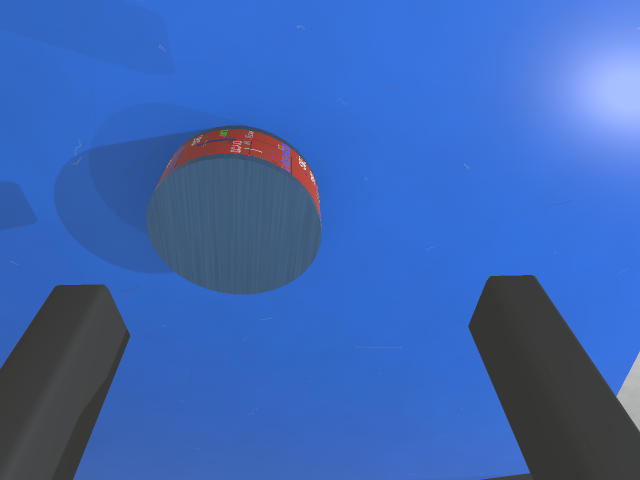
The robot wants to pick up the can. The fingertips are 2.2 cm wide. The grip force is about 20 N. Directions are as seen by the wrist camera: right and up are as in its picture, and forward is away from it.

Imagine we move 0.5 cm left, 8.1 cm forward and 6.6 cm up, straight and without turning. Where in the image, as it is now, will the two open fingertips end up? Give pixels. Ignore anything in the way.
[197, 141] and [399, 140]

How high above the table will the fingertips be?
1.0 cm

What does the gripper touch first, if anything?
The can

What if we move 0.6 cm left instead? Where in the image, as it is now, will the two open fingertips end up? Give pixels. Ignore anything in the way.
[99, 309] and [452, 300]

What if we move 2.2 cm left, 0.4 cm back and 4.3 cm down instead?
[32, 475] and [401, 459]

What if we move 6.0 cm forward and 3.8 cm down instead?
[193, 373] and [420, 365]

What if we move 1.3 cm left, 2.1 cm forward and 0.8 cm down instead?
[114, 322] and [410, 314]

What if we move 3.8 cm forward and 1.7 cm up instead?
[173, 244] and [434, 240]

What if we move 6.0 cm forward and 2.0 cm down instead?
[193, 331] and [420, 325]

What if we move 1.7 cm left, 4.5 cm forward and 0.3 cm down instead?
[136, 295] and [386, 289]

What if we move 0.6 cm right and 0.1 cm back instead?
[141, 309] and [496, 300]
